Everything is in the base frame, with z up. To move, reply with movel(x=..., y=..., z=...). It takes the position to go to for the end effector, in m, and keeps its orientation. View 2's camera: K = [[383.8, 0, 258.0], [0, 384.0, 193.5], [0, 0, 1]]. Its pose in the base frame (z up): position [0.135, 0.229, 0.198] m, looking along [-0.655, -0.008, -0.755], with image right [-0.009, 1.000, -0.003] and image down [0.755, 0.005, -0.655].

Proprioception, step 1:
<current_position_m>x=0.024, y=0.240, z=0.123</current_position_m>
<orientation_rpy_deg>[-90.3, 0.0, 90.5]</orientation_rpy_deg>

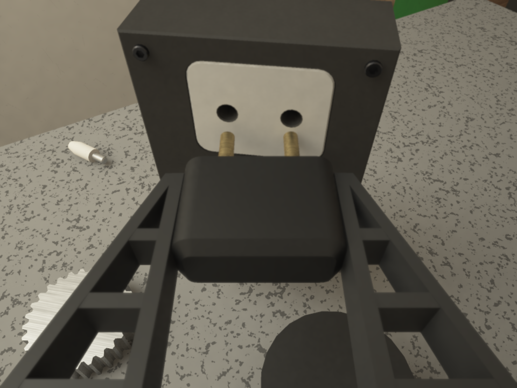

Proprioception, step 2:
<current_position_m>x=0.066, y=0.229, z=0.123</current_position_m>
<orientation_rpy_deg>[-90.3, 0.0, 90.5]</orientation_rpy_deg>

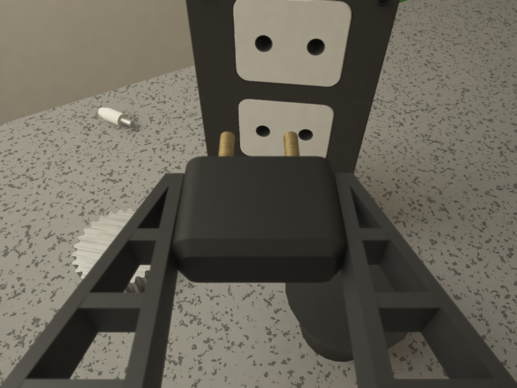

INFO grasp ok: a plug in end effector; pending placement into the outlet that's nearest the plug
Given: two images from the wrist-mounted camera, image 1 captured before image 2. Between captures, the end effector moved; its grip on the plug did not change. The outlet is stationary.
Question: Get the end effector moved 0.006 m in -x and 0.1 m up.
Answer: movel(x=0.060, y=0.229, z=0.223)
